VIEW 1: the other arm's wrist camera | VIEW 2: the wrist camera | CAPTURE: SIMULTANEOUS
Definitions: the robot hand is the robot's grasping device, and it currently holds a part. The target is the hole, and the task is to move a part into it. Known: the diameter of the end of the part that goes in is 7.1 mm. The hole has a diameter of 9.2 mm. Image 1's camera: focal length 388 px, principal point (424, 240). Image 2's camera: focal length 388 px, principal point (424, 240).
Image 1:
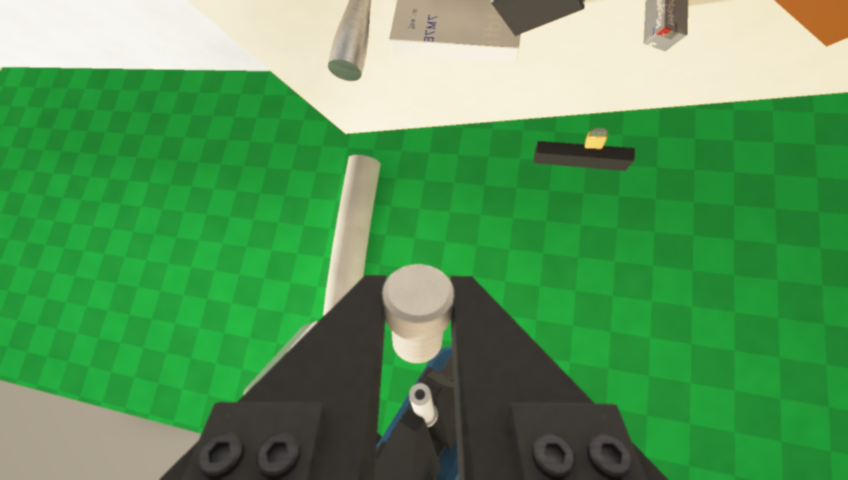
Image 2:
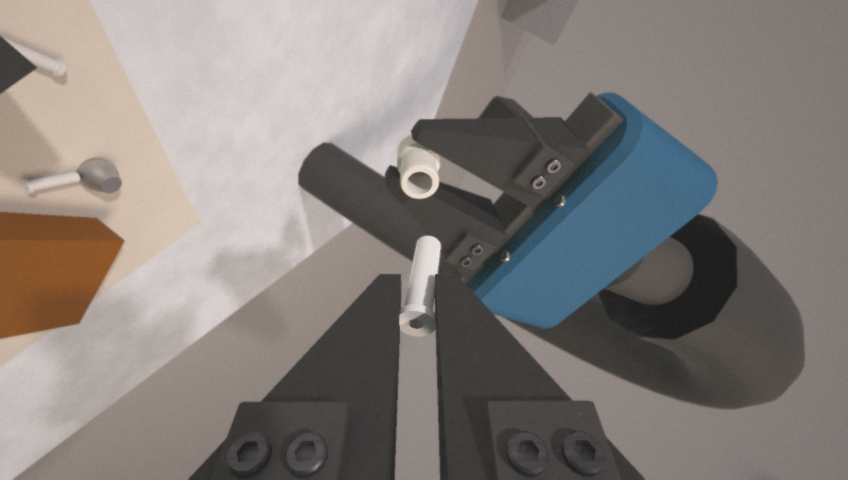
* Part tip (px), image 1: (419, 394)
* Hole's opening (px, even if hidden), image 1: (417, 340)
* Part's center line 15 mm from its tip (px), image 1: (422, 405)
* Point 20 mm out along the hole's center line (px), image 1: (416, 372)
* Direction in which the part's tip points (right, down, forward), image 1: [-0.06, -0.58, -0.81]
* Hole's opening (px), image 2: (419, 183)
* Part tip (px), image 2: (428, 245)
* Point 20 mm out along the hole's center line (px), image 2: (421, 216)
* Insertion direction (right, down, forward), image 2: [-0.04, -0.63, 0.77]
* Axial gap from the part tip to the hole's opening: 31.2 mm
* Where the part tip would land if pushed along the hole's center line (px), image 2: (424, 188)
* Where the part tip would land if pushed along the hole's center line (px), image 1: (421, 349)
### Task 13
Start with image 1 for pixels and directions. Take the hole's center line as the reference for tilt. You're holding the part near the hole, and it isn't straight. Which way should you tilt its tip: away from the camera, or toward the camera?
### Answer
away
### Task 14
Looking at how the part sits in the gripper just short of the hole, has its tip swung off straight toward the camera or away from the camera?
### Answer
Its tip has swung 7° toward the camera.
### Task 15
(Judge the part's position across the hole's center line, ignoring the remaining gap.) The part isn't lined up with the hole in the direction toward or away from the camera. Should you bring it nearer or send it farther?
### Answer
Farther
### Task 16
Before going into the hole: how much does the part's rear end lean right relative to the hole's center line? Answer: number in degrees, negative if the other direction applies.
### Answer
5
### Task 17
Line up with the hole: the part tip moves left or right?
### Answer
Left
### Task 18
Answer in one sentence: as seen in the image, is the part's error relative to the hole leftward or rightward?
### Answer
Its error is rightward.
